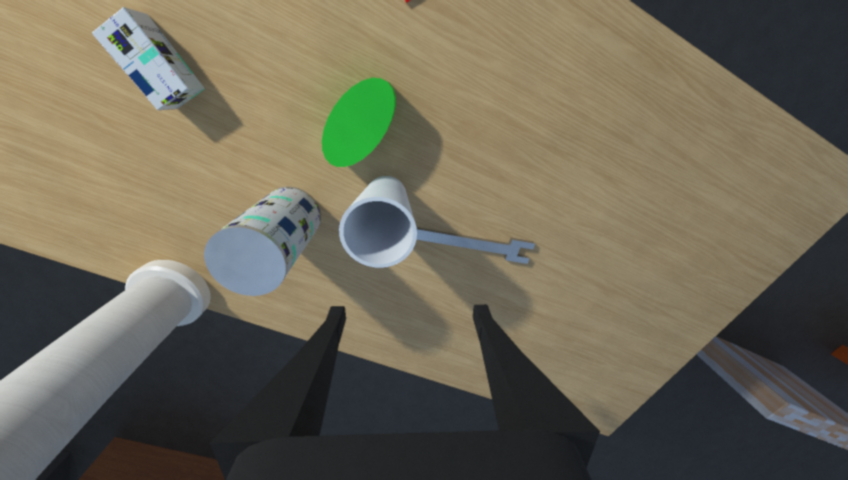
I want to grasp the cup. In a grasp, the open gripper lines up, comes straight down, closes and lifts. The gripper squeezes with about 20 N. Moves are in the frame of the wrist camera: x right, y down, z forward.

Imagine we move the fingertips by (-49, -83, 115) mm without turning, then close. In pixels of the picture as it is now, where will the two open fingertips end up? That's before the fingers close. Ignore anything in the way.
(322, 195) and (401, 195)

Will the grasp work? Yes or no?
No

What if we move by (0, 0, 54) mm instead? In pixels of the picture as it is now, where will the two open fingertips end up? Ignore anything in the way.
(363, 296) and (461, 295)

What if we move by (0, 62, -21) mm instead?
(336, 445) and (478, 440)

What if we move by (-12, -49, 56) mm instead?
(348, 230) and (446, 229)

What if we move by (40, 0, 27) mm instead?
(416, 303) and (526, 302)

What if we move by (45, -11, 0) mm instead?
(425, 293) and (550, 292)

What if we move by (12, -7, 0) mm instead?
(367, 300) and (493, 299)

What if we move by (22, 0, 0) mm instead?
(384, 312) and (510, 311)

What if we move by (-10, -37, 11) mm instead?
(334, 247) and (454, 246)
